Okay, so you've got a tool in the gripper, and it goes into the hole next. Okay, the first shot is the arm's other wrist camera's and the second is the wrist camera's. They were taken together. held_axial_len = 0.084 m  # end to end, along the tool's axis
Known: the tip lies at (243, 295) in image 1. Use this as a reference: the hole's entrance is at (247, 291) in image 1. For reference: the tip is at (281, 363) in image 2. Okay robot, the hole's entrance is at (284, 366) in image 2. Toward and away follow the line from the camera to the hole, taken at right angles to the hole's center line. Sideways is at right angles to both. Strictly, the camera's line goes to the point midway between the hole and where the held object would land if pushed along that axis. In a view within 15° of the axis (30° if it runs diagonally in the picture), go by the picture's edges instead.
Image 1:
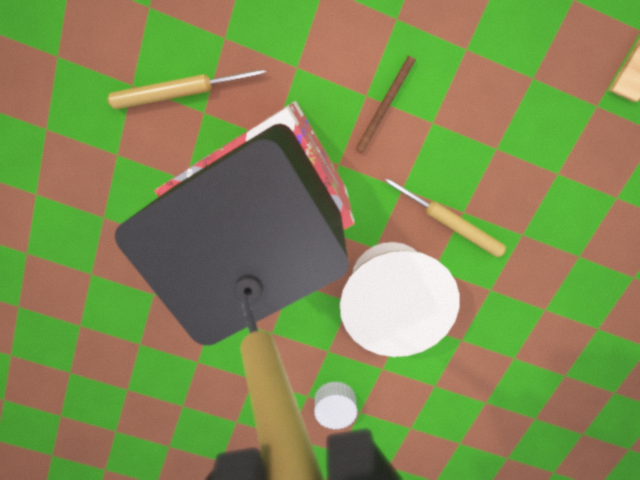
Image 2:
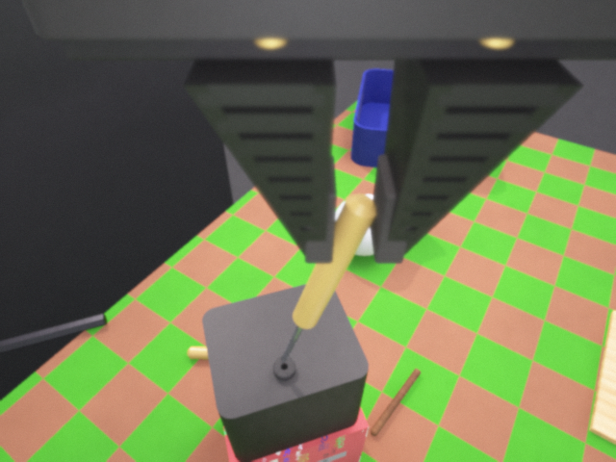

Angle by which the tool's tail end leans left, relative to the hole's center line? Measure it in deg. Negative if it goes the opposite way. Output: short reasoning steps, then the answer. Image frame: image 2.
Tip at (281, 363)
50 mm back along its center line: (322, 283)
If it were straight, that would be at (274, 280)
The difference has a component of 47.2 px right
At about 3.37 px/mm, that's 47.2 / 3.37 = 14.0 mm
Its tail end leans asin(14.0 / 50) = 16° that way, so its tip points left
Answer: -16
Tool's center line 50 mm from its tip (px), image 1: (270, 392)
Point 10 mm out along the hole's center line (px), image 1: (242, 306)
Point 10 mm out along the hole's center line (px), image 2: (283, 353)
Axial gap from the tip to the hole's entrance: 2.7 mm
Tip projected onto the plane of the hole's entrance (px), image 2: (282, 366)
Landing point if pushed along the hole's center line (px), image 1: (245, 291)
